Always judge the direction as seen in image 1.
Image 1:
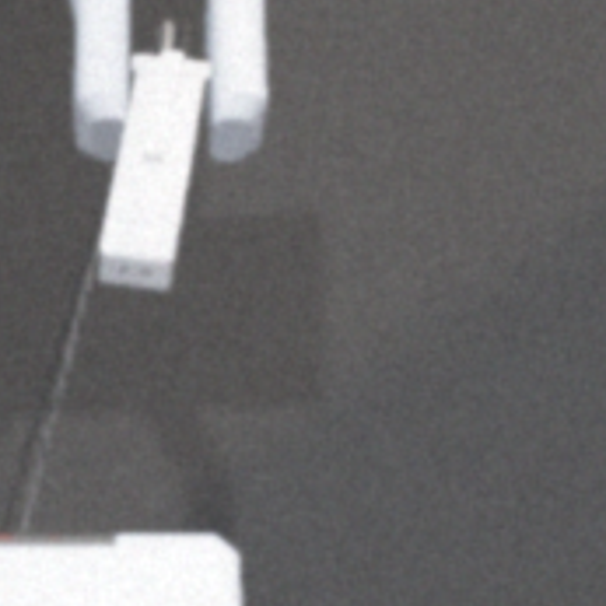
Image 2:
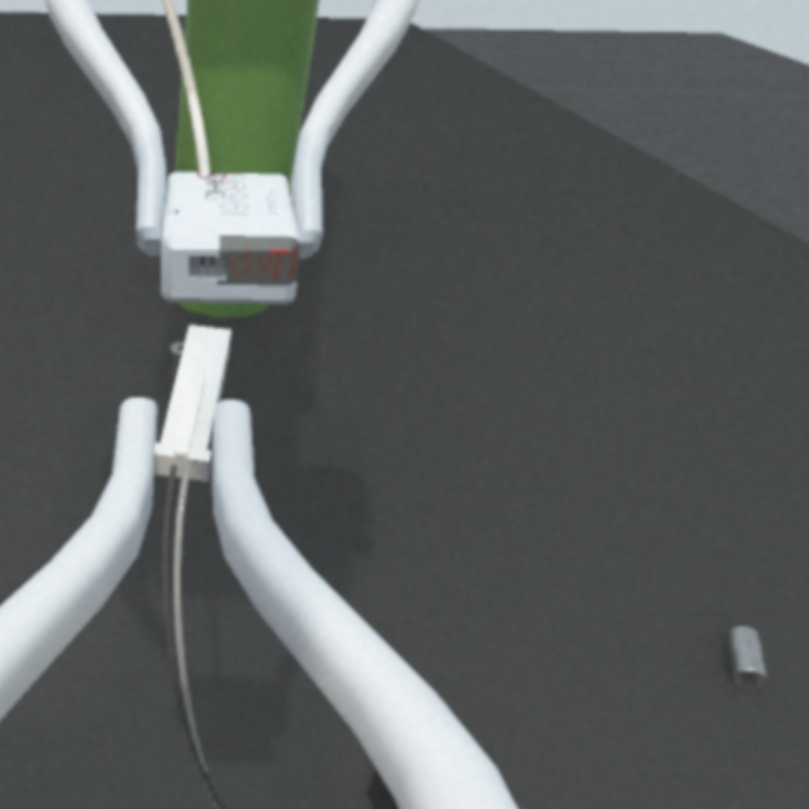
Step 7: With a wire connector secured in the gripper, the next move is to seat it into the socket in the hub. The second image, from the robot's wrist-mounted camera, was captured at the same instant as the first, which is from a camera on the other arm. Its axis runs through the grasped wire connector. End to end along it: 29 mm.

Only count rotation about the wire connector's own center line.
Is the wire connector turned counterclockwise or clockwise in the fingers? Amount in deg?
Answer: clockwise, 1°

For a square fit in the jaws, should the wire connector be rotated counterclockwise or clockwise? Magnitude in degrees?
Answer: counterclockwise, 1°
